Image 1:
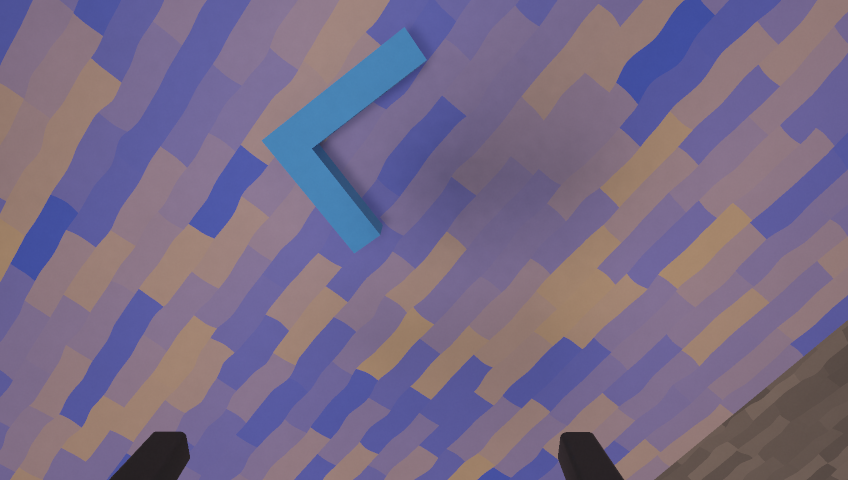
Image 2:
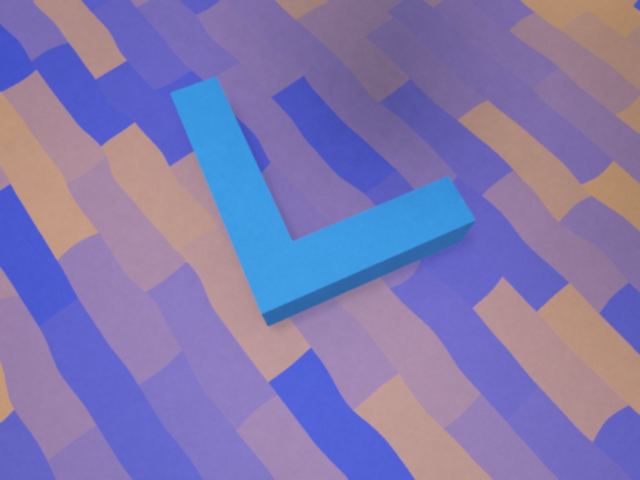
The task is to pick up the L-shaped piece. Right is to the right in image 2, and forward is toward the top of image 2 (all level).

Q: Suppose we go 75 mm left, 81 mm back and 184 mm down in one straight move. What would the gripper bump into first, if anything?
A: The L-shaped piece
